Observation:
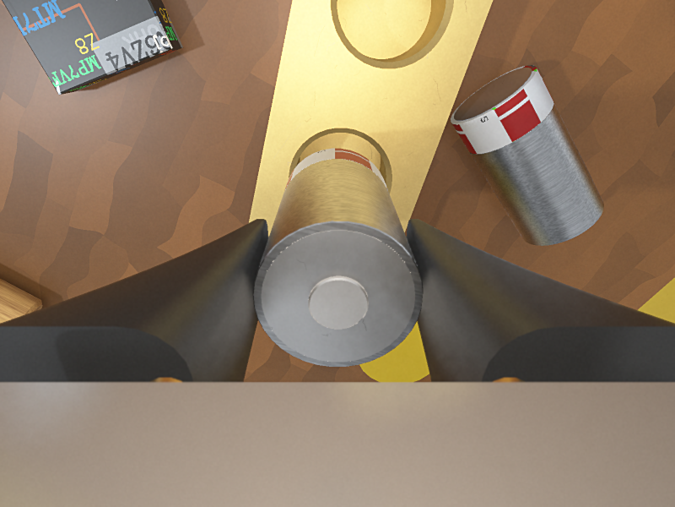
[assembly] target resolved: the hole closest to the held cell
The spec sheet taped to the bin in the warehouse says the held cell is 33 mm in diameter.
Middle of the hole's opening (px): (340, 180)
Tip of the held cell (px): (336, 199)
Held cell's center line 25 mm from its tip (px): (336, 229)
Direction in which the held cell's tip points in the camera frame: [-0.01, -0.44, 0.90]
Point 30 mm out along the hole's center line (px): (341, 210)
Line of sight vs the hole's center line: 17°

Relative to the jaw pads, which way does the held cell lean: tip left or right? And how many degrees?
Left, 1°

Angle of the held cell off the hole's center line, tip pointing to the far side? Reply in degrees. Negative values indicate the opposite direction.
1

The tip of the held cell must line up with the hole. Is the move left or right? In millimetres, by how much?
Right, 1.6 mm

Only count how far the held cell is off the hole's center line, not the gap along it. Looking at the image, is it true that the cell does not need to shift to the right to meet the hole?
No

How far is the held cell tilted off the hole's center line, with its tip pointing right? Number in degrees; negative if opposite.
-1
